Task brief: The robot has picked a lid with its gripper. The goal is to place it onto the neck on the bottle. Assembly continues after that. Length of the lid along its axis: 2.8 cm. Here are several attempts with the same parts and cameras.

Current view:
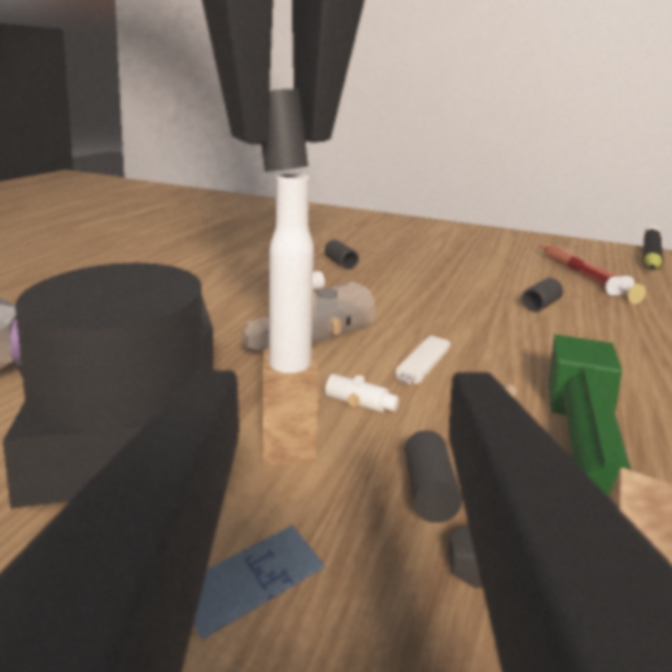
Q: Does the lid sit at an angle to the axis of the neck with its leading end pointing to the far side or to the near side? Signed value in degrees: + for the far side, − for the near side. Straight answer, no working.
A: -8.9
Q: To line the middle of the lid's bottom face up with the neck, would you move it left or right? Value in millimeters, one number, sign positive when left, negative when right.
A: -2
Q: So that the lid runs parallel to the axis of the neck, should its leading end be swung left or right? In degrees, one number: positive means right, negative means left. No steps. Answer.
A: -8.1

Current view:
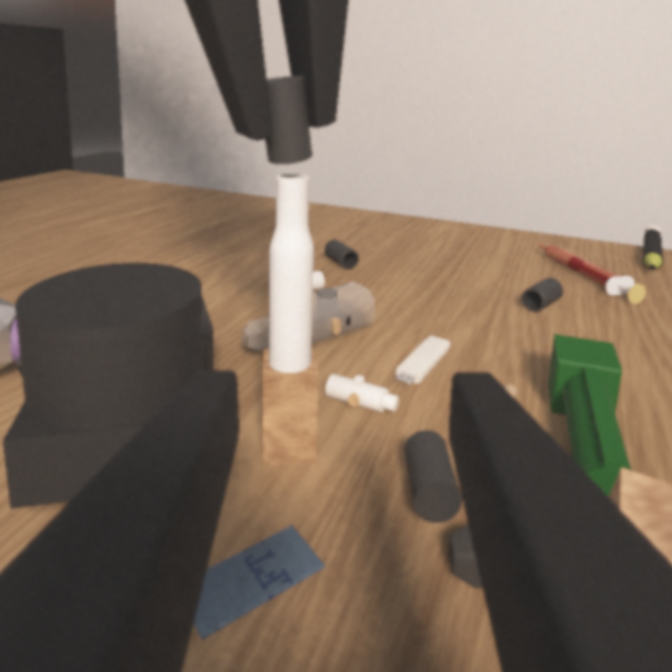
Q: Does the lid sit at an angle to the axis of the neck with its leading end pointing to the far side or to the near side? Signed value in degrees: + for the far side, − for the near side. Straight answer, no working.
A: +5.9
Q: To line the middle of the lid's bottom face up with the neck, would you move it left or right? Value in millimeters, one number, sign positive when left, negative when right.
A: -1
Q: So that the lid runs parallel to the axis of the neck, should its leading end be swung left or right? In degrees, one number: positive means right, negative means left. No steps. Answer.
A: -8.2

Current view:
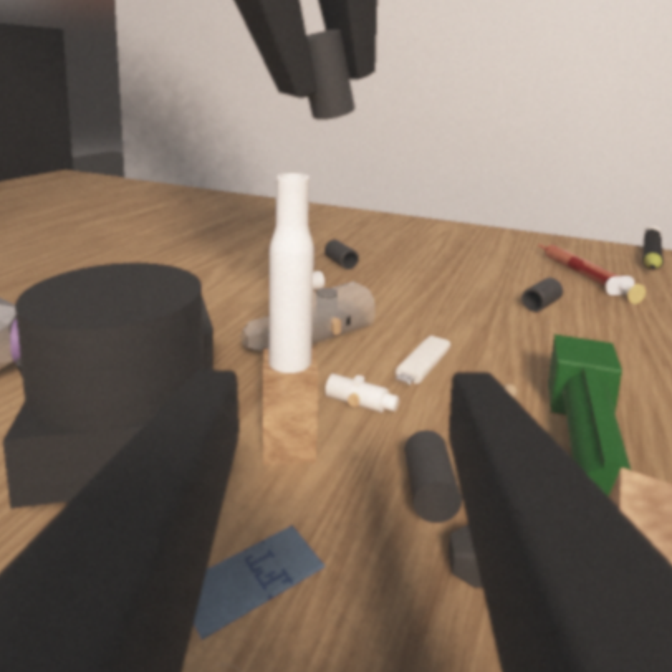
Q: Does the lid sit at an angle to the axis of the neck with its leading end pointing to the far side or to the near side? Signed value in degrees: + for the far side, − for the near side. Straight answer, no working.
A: +10.5
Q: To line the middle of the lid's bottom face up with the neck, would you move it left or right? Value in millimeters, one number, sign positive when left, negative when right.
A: +14
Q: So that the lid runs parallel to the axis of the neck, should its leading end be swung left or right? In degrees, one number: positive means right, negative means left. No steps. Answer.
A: -14.1

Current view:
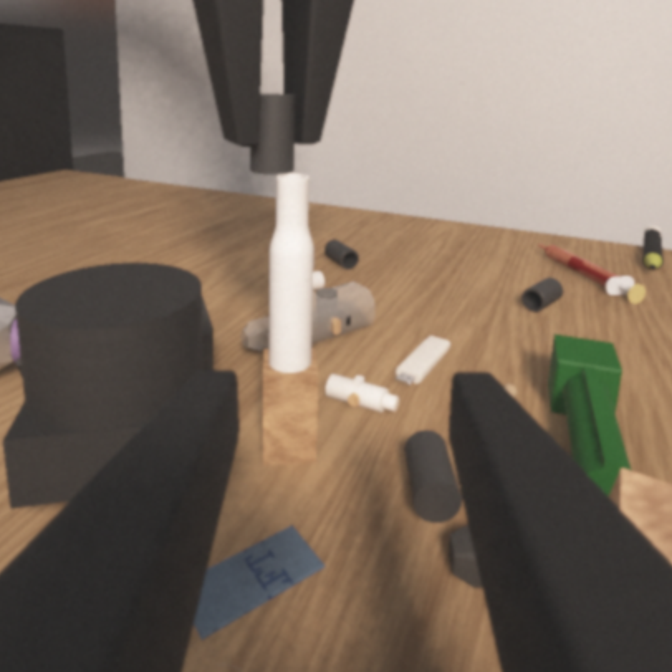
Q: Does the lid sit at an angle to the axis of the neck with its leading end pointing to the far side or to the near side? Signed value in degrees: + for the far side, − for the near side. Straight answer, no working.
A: -0.2
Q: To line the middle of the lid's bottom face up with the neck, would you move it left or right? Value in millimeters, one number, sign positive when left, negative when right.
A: -7
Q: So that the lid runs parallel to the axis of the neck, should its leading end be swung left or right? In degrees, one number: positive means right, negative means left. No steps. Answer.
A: +0.1

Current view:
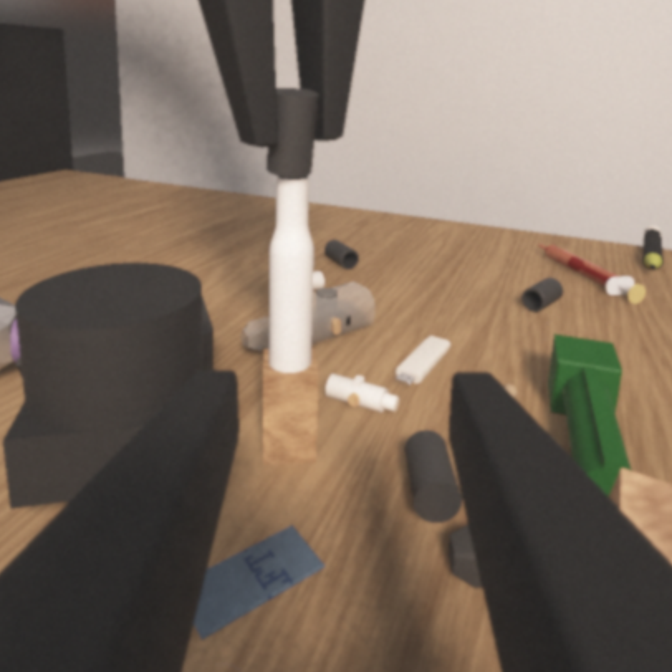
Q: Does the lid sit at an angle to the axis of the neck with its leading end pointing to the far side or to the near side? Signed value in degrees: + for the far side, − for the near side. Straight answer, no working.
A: +7.7
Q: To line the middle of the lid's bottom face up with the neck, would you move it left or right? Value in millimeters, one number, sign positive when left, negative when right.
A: -1
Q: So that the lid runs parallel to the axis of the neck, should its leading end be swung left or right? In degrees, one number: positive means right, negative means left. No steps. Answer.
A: +3.3

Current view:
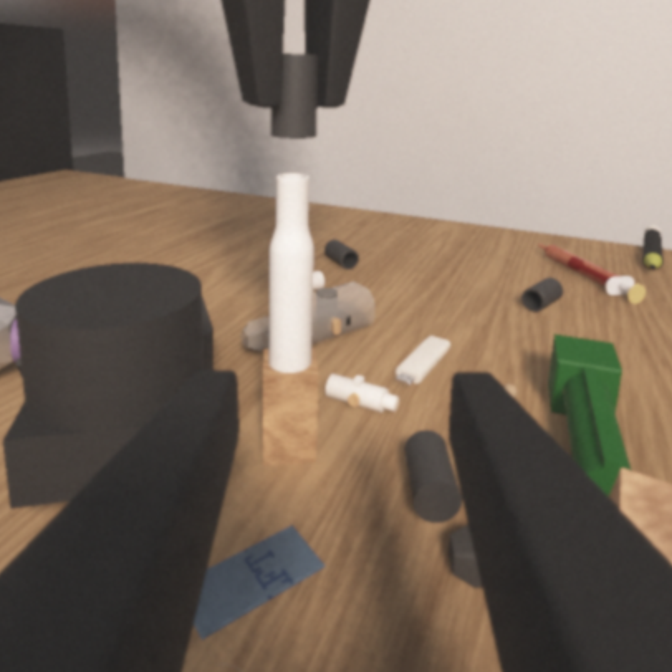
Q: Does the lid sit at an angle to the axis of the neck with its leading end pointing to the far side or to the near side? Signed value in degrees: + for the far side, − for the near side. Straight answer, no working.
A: 0.0
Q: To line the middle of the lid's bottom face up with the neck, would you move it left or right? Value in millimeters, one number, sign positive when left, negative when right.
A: 0
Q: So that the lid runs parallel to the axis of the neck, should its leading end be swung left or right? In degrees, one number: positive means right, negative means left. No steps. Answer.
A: 0.0

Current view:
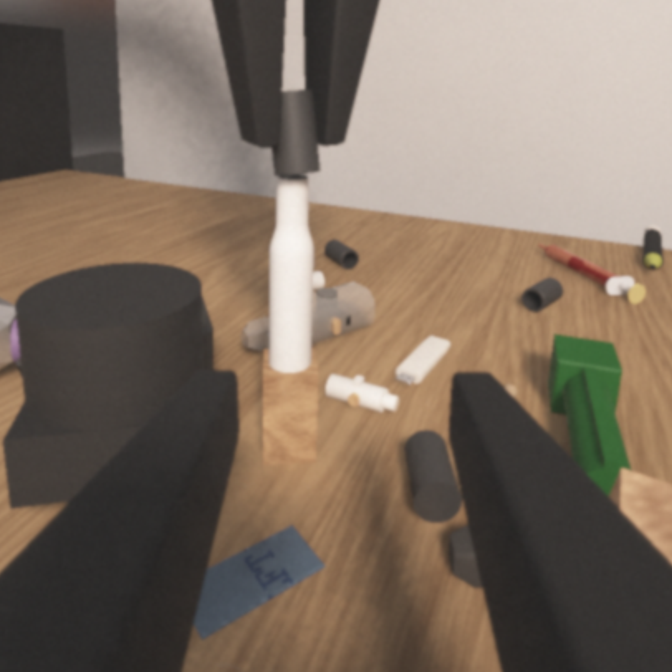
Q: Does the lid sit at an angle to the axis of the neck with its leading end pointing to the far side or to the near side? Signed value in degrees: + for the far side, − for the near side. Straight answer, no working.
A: -8.4
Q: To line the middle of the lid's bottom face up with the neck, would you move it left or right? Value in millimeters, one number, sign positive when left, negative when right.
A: +2
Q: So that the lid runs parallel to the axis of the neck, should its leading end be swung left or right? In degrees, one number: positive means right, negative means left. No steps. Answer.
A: -7.0

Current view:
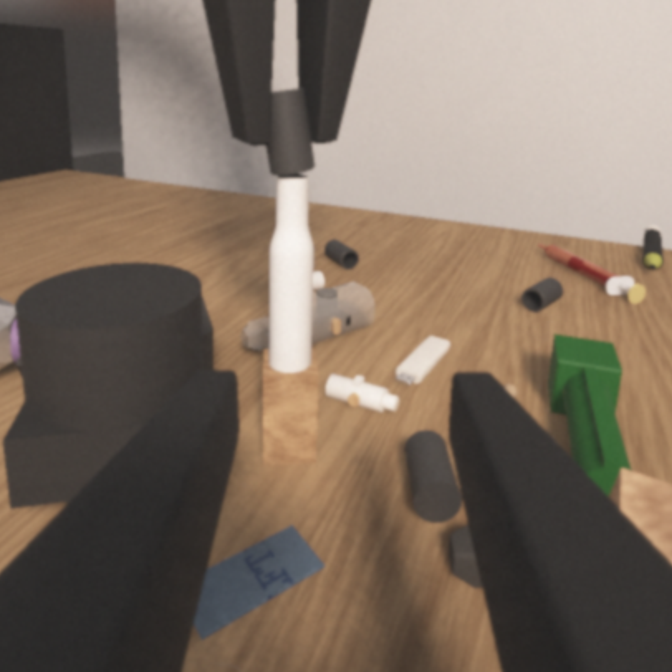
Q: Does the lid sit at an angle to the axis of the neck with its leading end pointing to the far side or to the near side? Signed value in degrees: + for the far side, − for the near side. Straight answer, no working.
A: +0.1
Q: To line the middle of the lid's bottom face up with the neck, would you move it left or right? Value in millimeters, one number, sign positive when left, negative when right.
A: 0
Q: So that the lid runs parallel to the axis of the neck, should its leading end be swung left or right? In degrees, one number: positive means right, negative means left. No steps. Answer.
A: -9.8
